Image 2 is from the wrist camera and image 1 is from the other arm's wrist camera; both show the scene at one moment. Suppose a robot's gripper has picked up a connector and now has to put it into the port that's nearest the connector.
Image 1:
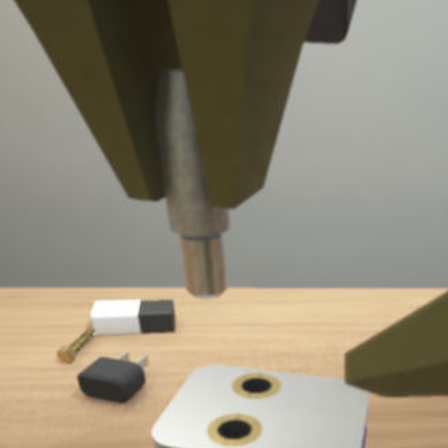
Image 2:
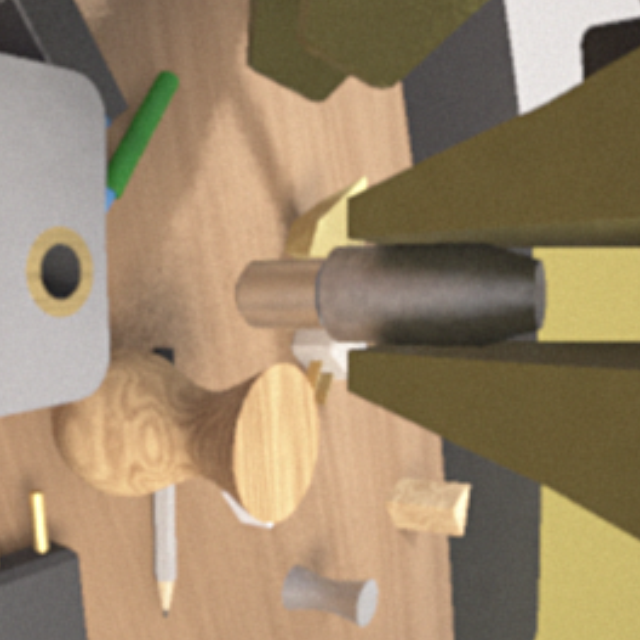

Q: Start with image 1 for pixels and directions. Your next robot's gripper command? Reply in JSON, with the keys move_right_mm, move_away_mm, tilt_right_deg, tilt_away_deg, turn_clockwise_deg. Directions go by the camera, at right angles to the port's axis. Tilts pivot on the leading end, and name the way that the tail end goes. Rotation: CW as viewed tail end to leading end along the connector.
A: {"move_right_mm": 3.7, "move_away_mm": -0.7, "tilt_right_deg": 0, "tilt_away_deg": 1, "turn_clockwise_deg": 0}
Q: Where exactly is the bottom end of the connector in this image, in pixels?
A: (207, 293)
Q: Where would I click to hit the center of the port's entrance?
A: (234, 429)
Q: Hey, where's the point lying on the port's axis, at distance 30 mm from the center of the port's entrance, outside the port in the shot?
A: (226, 325)
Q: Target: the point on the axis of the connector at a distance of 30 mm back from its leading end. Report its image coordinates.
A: (190, 134)
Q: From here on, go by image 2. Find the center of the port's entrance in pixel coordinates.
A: (61, 271)
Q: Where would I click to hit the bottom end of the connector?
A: (248, 294)
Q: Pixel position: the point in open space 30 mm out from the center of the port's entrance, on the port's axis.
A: (201, 267)
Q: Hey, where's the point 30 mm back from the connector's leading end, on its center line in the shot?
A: (463, 294)
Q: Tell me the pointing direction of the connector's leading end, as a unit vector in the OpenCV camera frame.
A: [-0.87, 0.00, 0.49]
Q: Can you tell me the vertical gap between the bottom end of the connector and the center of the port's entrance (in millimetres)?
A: 37 mm
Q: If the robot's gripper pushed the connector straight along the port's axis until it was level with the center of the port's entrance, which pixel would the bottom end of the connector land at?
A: (64, 294)
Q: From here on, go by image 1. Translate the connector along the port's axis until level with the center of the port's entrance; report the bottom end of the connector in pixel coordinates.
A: (220, 429)
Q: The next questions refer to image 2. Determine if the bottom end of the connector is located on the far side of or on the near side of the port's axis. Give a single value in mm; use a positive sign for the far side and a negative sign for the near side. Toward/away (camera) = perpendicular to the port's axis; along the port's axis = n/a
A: 1
